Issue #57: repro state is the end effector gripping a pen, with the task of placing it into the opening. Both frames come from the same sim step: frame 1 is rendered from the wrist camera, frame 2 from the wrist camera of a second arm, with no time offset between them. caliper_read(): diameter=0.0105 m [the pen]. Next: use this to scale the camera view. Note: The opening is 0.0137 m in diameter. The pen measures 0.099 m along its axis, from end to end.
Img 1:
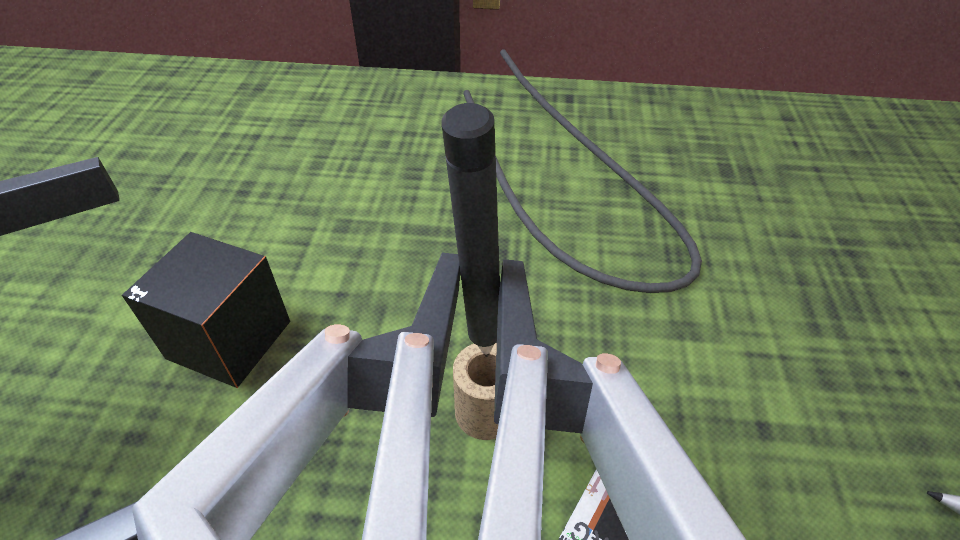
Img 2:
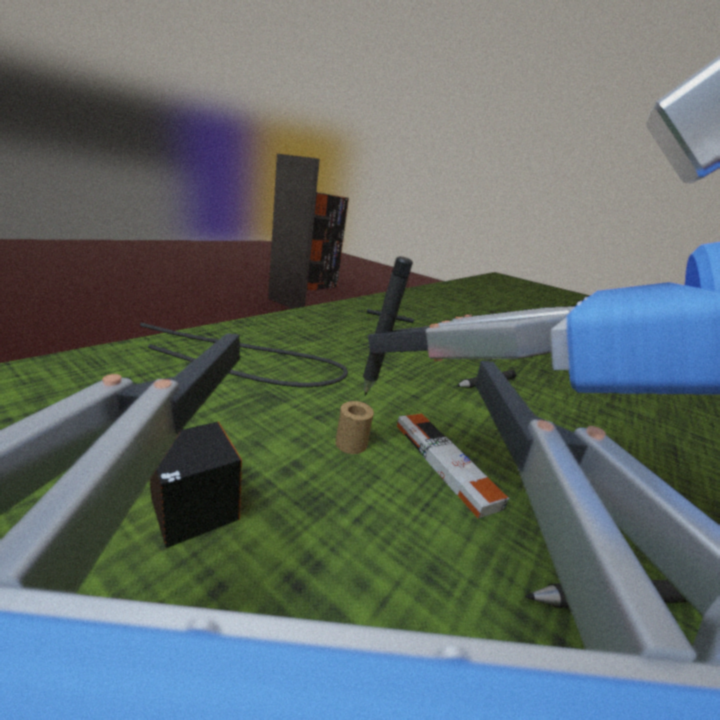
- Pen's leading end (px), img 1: (486, 355)
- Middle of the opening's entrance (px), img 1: (486, 368)
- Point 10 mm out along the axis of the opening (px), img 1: (487, 352)
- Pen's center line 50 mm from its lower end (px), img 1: (479, 266)
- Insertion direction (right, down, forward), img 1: [-0.01, 0.68, 0.73]
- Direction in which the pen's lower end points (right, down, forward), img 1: [0.05, 0.59, 0.81]
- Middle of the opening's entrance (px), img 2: (357, 409)
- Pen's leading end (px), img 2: (365, 395)
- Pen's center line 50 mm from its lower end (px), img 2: (383, 333)
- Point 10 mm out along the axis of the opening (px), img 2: (359, 398)
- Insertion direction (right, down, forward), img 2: [-0.15, 0.91, 0.40]
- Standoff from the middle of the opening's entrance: 14.0 mm
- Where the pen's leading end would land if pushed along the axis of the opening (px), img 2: (361, 412)
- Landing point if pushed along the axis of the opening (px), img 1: (486, 378)
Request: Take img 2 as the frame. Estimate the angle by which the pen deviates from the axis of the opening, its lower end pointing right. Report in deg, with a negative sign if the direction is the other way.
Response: -5
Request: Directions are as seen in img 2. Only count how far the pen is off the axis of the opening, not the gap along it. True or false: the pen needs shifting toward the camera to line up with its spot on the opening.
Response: False
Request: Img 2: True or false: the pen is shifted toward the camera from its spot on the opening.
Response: True
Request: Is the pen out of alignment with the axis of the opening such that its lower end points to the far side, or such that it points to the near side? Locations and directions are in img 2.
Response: Far side
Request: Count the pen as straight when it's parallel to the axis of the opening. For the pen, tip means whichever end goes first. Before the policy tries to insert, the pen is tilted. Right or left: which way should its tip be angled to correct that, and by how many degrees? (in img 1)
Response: Left, 3 degrees
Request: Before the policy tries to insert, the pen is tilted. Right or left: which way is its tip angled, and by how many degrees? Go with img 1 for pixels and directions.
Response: Right, 3 degrees
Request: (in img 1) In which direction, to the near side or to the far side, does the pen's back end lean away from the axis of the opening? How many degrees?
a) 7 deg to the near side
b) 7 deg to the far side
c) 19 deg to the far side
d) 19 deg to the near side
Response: a
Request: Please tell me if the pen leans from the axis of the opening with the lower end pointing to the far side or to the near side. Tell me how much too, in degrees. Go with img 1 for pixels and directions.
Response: Far side, 7 deg
